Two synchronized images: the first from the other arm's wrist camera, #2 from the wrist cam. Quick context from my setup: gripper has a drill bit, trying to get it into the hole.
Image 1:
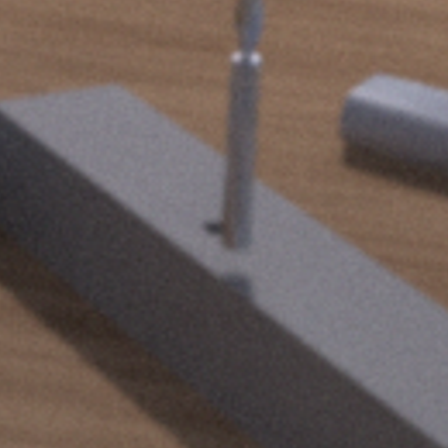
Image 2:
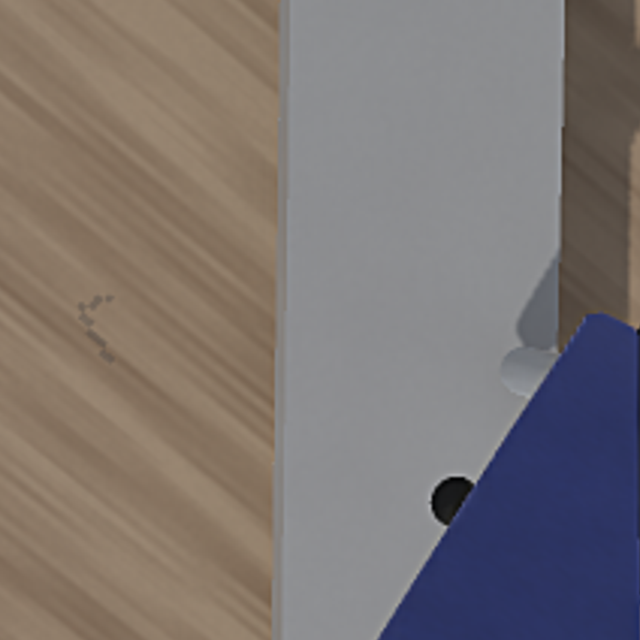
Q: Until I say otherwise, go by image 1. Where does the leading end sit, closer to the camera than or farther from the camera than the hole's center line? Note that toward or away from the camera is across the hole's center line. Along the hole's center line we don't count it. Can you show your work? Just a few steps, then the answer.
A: Leading end at (235,246), hole at (218,228)
Gap along the axis ≈ 2.9 mm
Pushed straight in, it lands at (233,267)
Its miss has a component of 37.5 px closer to the camera
Scale that way ≈ 3.36 px/mm
Offset = 37.5 / 3.36 = 11.2 mm
Answer: closer
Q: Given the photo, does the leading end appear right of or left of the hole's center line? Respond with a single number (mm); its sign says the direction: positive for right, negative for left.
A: +2.4
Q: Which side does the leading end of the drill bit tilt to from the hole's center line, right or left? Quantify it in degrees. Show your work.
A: Leading end at (235,246)
30 mm back along its center line: (248,20)
If it were straight, that would be at (257,19)
The difference has a component of 8.8 px left
At about 8.41 px/mm, that's 8.8 / 8.41 = 1.0 mm
Its back end leans asin(1.0 / 30) = 2° that way, so its leading end points right
Answer: right, 2 degrees
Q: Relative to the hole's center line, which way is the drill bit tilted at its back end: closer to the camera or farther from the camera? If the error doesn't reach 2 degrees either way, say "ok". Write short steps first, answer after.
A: If it were straight, the drill bit would be seen about 65° from end-on
It's seen about 64° from end-on
Its back end leans 65 - 64 = 1° closer to the camera, so its leading end points farther from the camera
Answer: ok
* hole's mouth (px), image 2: (456,502)
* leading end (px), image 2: (522,370)
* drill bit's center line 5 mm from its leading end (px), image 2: (535,373)
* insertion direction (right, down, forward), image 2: [-0.14, -0.08, 0.99]
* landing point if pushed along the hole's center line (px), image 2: (517,368)
